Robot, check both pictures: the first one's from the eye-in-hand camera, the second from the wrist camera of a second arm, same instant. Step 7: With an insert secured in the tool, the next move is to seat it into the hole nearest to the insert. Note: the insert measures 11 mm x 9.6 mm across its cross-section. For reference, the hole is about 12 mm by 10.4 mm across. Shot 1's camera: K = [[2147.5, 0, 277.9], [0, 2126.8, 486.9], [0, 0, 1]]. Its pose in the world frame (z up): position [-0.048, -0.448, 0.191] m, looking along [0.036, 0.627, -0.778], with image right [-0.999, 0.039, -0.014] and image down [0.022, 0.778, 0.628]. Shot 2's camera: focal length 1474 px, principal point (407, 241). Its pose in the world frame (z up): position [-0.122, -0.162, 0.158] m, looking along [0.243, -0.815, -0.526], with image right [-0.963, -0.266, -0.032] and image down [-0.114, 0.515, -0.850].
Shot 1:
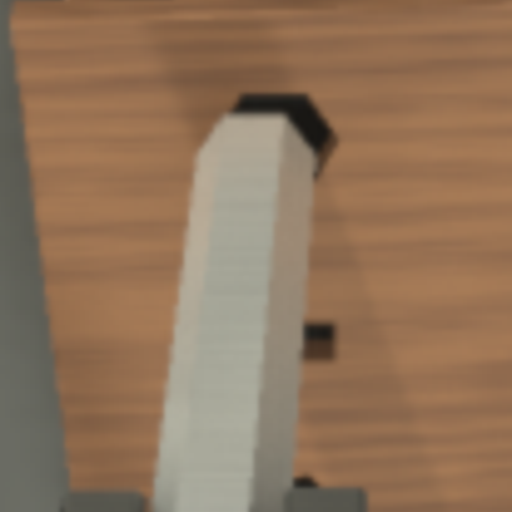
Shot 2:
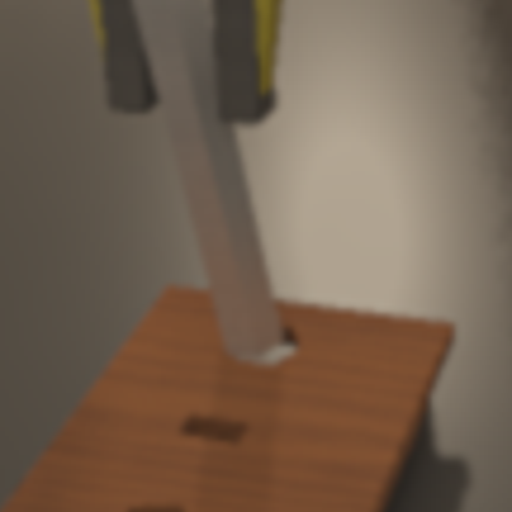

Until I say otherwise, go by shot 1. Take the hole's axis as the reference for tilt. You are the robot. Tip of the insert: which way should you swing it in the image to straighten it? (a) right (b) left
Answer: b
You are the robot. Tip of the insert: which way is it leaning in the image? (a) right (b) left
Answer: a
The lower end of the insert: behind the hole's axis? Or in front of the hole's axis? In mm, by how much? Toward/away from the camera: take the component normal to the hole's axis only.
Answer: 0.7 mm behind
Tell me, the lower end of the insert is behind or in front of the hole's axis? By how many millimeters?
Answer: 0.7 mm behind
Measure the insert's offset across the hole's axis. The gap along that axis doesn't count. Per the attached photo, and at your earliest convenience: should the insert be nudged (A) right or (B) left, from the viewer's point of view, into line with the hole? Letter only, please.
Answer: A
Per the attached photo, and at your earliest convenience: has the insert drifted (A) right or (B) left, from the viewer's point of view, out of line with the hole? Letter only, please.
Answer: B
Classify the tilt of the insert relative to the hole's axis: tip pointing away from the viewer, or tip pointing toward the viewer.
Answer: Toward
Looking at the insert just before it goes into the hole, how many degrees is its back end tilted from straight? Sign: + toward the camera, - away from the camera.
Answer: -9°
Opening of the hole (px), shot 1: (275, 142)
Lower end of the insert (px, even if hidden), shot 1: (256, 153)
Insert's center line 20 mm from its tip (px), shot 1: (242, 296)
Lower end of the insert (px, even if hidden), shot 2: (253, 339)
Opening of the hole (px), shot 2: (265, 343)
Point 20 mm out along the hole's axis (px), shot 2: (255, 241)
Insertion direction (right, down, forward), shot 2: [0.03, 0.85, 0.53]
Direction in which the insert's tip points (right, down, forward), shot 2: [0.12, 0.77, 0.63]
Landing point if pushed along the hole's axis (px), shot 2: (254, 343)
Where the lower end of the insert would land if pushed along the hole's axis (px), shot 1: (256, 148)
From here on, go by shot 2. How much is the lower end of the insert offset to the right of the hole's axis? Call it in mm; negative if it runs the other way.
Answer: -1.9
